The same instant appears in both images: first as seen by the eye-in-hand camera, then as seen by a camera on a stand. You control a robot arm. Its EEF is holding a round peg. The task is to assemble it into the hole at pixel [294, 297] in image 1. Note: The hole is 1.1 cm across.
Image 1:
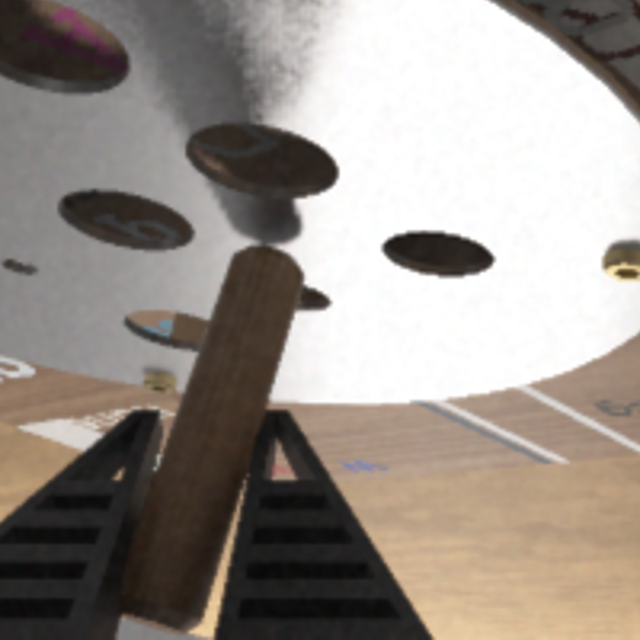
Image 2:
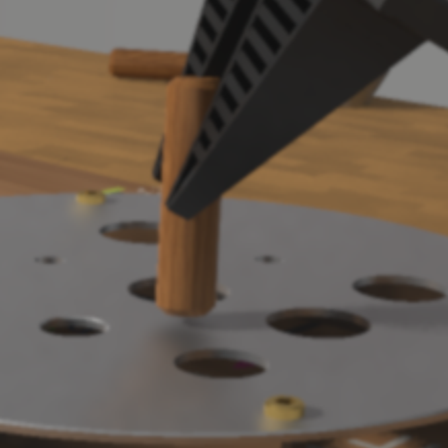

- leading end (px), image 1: (272, 257)
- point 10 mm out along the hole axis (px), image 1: (280, 369)
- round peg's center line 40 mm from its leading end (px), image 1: (154, 617)
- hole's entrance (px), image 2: (74, 326)
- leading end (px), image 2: (185, 313)
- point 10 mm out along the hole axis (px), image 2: (77, 269)
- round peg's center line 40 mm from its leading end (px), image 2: (197, 82)
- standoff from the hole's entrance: 2 mm
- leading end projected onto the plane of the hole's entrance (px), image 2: (184, 323)
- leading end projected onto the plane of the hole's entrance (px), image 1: (274, 244)

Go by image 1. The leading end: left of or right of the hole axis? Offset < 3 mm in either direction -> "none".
left

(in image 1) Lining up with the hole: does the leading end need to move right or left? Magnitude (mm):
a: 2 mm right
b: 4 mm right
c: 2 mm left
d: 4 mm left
b

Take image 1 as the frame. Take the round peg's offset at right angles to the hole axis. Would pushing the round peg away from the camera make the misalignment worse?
No

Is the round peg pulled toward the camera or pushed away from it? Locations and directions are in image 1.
pulled

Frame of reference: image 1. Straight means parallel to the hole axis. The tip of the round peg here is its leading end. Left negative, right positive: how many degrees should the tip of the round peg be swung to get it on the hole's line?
-6.5°

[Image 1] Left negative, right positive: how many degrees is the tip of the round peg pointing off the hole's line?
6.5°
